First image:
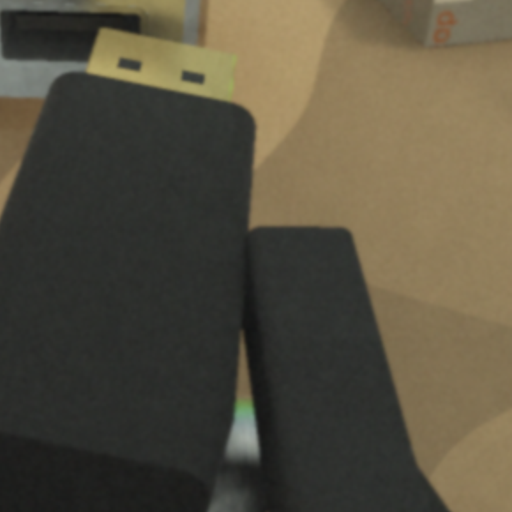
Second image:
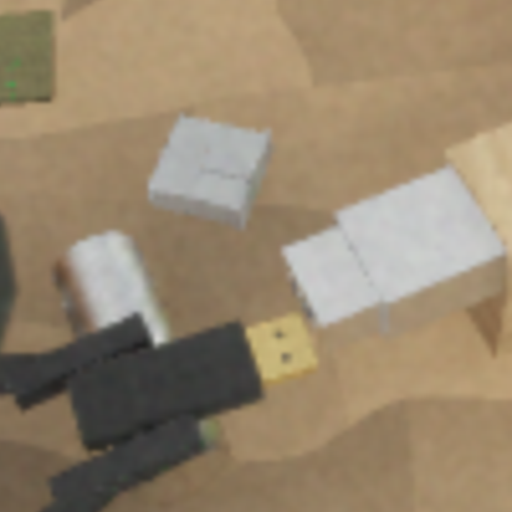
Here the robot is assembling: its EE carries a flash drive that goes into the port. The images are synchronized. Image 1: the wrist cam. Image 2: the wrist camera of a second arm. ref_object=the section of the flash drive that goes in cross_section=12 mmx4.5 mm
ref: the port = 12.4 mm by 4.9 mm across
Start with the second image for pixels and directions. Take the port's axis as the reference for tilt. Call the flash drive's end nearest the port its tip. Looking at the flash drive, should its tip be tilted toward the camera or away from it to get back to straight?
away
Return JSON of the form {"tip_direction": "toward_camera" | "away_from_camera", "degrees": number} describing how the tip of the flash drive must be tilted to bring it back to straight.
{"tip_direction": "away_from_camera", "degrees": 2}
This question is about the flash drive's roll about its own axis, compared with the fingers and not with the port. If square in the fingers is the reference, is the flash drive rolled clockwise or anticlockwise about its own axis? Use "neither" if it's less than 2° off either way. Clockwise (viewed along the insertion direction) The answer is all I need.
clockwise
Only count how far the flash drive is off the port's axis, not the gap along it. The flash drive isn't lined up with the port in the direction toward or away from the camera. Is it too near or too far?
Too near
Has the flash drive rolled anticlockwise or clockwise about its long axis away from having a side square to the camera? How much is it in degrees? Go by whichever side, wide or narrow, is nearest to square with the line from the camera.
Unclear from this view: somewhere between 5° clockwise and 36° anticlockwise. A closer look or another angle would help.
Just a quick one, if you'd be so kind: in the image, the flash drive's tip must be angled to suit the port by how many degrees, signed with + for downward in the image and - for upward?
-6°
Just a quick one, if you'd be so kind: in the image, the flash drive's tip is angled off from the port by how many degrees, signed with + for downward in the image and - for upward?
+6°
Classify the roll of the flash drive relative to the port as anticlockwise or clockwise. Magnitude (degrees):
clockwise, 8°
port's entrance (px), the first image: (70, 36)
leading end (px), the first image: (163, 62)
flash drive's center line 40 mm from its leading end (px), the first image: (92, 382)
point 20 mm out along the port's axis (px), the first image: (51, 161)
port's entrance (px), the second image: (303, 302)
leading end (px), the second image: (309, 341)
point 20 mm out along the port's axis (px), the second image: (213, 339)
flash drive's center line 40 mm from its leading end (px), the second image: (119, 401)
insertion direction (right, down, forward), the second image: [0.91, -0.38, 0.18]
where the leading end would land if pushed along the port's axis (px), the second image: (320, 336)
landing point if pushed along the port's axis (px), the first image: (163, 49)
